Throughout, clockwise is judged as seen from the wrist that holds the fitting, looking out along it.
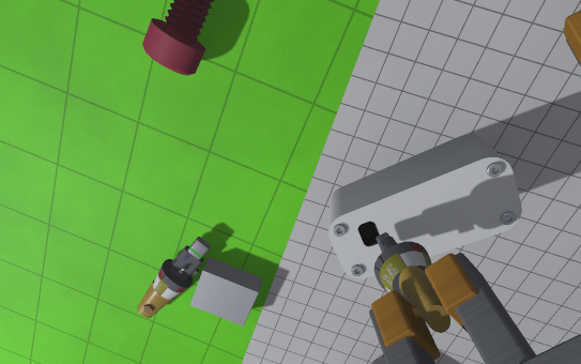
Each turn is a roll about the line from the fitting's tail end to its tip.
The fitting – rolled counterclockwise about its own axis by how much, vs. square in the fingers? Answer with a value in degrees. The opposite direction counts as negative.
-16
